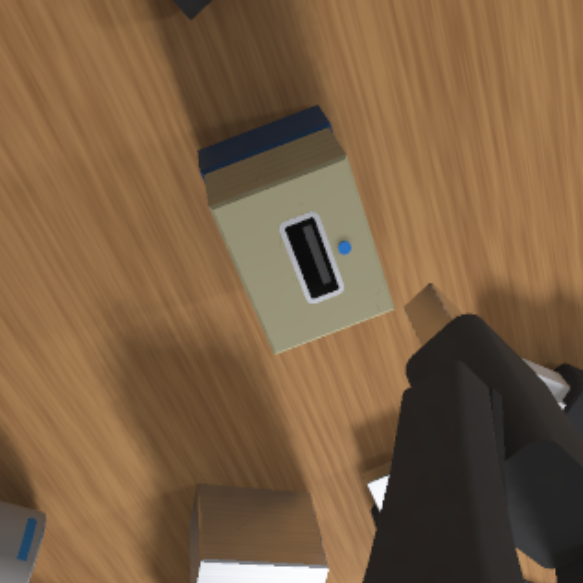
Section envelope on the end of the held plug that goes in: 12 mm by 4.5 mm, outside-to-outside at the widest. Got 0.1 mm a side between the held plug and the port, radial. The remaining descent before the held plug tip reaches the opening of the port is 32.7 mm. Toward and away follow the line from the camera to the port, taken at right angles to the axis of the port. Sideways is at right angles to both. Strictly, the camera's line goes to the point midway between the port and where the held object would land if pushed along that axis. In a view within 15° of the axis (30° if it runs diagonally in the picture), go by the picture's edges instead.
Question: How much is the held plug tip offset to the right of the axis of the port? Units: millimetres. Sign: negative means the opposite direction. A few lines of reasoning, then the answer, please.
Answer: Tip at (447, 324), port at (312, 259)
Gap along the axis ≈ 32.7 mm
Pushed straight in, it lands at (387, 231)
Its miss has a component of 79.7 px to the right
Scale that way ≈ 6.57 px/mm
Offset = 79.7 / 6.57 = 12.1 mm
Final answer: +12.1
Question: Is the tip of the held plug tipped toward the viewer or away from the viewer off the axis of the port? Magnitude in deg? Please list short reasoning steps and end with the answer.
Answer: If it were straight, the held plug would be seen about 31° from end-on
It's seen about 35° from end-on
Its rear end leans 35 - 31 = 4° away from the viewer, so its tip points toward the viewer
Final answer: Toward, 4 degrees
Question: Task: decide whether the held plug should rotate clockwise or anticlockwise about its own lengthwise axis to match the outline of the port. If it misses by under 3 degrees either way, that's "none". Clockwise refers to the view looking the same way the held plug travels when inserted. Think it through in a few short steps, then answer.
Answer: Across its tip, its midline runs from (433, 336) to (461, 311)
Matched to the port, that would run from (429, 330) to (464, 317)
So it's rolled about 26° anticlockwise
Final answer: Clockwise
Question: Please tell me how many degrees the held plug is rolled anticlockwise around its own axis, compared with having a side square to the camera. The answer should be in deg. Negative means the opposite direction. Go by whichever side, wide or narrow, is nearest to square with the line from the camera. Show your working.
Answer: Across its tip, its midline runs from (433, 336) to (461, 311)
Square to the camera, that would run from (430, 333) to (463, 314)
So it's rolled about 14° anticlockwise
Final answer: +14
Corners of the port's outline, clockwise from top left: (284, 227), (313, 216), (339, 289), (311, 299)
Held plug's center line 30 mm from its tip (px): (535, 485)
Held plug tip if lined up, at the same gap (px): (352, 359)
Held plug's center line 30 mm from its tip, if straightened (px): (538, 466)
